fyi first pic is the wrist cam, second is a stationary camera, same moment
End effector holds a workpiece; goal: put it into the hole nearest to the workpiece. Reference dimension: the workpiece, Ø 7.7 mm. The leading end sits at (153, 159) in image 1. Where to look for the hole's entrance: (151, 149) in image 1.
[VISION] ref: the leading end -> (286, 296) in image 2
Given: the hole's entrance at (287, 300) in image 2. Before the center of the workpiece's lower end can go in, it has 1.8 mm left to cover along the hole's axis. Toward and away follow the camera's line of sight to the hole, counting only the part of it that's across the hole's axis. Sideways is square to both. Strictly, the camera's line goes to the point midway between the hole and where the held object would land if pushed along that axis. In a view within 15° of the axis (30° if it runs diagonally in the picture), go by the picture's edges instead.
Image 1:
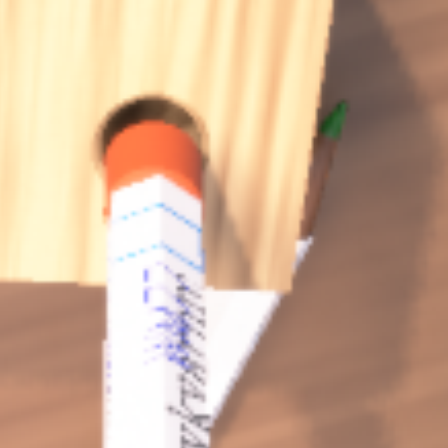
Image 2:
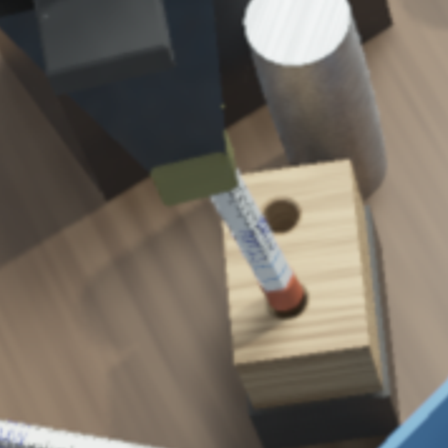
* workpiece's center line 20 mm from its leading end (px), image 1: (154, 304)
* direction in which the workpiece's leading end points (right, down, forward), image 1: [-0.01, -0.67, 0.75]
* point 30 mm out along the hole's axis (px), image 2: (263, 234)
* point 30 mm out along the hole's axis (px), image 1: (191, 337)
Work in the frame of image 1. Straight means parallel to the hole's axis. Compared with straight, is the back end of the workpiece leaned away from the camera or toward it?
Away from the camera
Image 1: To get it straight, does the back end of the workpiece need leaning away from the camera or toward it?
Toward the camera
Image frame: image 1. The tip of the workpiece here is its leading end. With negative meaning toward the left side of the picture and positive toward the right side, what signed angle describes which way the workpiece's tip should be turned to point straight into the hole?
-6°
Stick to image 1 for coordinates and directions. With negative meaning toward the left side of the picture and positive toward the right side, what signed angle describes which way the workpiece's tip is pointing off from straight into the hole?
+6°
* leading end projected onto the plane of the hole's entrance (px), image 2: (287, 300)
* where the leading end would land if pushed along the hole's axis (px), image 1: (151, 149)
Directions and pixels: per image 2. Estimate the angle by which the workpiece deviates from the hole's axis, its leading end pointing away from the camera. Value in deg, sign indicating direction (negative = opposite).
-6
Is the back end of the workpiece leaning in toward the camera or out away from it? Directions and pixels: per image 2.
away
